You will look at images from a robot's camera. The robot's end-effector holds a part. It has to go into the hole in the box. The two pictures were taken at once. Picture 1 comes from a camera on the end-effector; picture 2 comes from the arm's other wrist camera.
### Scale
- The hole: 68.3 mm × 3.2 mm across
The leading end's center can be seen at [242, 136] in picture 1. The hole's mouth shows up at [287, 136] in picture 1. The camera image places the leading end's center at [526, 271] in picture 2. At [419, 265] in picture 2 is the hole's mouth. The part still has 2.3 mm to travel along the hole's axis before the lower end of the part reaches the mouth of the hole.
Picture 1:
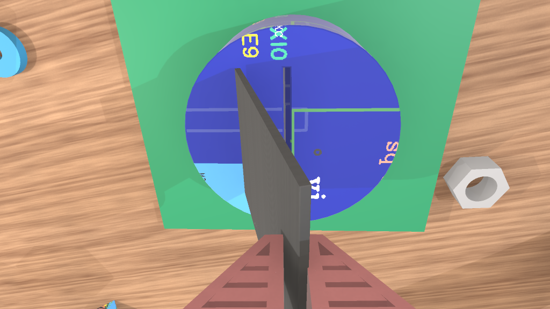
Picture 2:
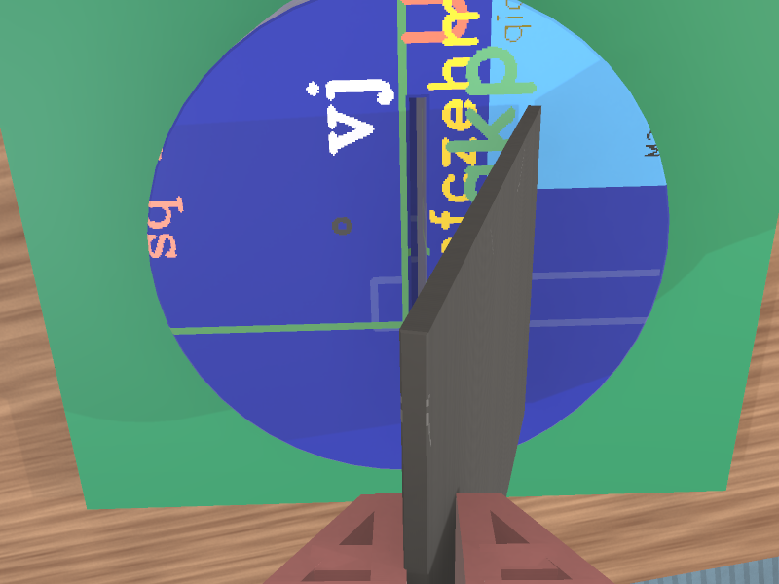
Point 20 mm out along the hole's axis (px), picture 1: [286, 155]
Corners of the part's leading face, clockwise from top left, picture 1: [234, 69], [240, 68], [249, 191], [244, 192]
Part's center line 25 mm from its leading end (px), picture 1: [251, 160]
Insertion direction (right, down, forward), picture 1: [0.05, -0.47, 0.88]
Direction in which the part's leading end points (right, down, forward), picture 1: [-0.23, -0.46, 0.86]
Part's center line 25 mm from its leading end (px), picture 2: [510, 323]
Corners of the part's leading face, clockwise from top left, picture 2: [528, 107], [541, 107], [524, 410], [513, 409]
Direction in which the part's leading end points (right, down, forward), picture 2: [0.26, -0.40, 0.88]
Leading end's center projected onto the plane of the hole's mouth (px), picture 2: [524, 267]
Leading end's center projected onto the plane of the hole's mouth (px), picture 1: [243, 134]
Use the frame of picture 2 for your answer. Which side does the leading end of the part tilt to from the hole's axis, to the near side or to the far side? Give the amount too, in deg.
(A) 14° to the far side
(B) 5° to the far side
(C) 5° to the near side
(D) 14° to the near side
B
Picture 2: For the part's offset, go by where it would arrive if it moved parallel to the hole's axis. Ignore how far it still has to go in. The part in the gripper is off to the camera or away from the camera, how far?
Away from the camera, 7 mm.
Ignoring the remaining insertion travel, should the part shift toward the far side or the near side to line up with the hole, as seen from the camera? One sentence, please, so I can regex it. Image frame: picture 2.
It should shift toward the near side.
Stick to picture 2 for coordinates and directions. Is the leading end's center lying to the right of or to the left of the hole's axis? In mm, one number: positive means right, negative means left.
21
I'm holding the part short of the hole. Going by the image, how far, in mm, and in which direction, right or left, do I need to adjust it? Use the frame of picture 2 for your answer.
21 mm, left
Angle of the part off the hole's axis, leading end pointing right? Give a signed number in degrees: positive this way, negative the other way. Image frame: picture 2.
15
